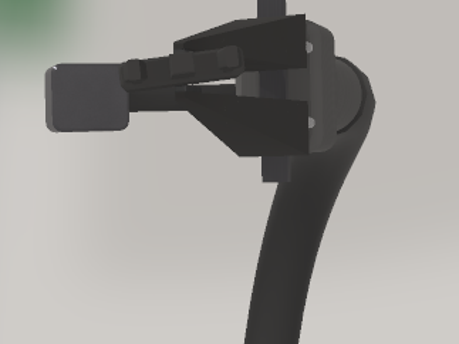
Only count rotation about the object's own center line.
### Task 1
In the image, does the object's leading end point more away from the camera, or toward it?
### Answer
toward
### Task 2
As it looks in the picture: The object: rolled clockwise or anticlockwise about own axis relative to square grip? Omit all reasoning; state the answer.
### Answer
anticlockwise
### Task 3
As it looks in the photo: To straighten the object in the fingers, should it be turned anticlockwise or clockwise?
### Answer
clockwise
